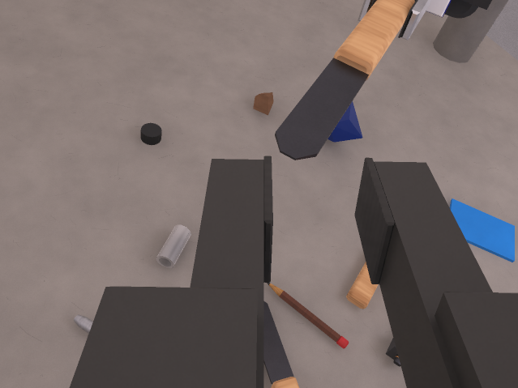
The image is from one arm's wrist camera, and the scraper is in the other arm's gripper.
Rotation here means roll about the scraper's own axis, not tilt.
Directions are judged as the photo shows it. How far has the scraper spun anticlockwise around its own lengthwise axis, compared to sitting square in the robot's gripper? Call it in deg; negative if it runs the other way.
-3
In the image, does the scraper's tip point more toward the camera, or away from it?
Toward
